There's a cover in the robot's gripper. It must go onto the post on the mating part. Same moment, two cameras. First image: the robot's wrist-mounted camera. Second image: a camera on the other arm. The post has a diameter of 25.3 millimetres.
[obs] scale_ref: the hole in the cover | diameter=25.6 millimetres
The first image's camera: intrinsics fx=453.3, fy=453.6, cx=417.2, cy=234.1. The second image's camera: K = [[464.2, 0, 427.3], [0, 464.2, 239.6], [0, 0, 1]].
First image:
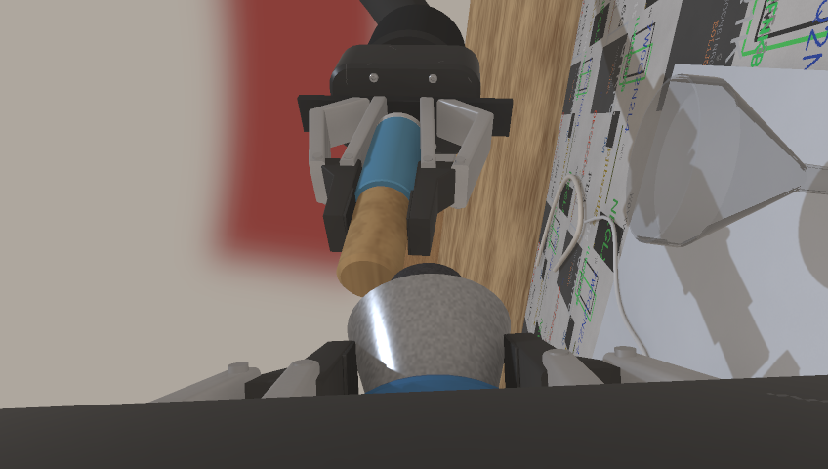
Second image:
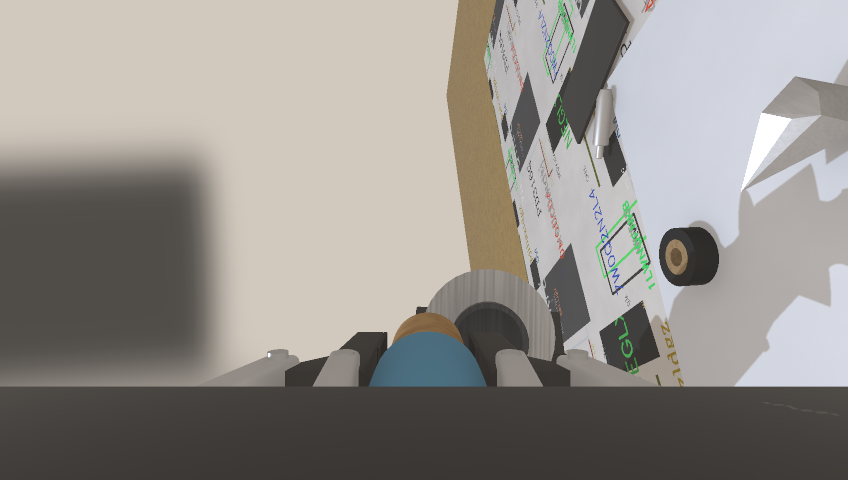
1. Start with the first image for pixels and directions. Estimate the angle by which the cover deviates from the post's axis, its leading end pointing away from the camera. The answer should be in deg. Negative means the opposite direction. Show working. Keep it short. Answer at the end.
If it were straight, the cover would be seen about 49° from end-on
It's seen about 45° from end-on
Its back end leans 49 - 45 = 4° towards the camera, so its leading end points away from the camera
=> +4
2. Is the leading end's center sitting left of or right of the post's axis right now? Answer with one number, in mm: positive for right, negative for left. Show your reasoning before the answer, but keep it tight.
Leading end at (427, 291), post at (368, 280)
Gap along the axis ≈ 3.9 mm
Pushed straight on, it lands at (427, 284)
Its miss has a component of 59.5 px right
Scale that way ≈ 2.63 px/mm
Offset = 59.5 / 2.63 = 22.6 mm
=> +22.6
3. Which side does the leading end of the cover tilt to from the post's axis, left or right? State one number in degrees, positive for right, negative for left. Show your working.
Leading end at (427, 291)
30 mm back along its center line: (430, 358)
If it were straight, that would be at (420, 362)
The difference has a component of 8.2 px right
At about 3.1 px/mm, that's 8.2 / 3.1 = 2.6 mm
Its back end leans asin(2.6 / 30) = 5° that way, so its leading end points left
=> -5
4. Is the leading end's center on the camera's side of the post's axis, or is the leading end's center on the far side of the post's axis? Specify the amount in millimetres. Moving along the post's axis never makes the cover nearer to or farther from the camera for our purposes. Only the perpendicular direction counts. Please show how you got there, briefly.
The first image: leading end at (427, 291), post at (368, 280)
The second image: leading end at (489, 342), post at (427, 346)
Let g be the gap along the axis, d the offset away from the first image's camera, and s the offset to the right in the first image
s ≈ 22.6 mm
In the first image it looks -0.3 mm out along the axis: 0.75 g + 0.66 d - 0.06 s = -0.3
In the second image it looks 1.3 mm out along the axis: 0.22 g + 0.96 d + 0.15 s = 1.3
Solving: g = 4.2 mm, d = -3.1 mm
=> camera's side, 3.1 mm
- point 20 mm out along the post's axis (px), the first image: (358, 322)
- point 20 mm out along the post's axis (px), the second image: (427, 335)
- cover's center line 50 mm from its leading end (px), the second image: (485, 327)
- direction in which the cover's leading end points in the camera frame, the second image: [-0.10, -0.07, -0.99]
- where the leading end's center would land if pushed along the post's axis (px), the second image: (490, 345)
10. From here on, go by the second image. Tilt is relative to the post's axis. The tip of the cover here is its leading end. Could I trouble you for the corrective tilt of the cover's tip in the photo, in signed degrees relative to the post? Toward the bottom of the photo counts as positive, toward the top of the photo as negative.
+4°
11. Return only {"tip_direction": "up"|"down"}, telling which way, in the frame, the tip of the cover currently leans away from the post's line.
{"tip_direction": "up"}
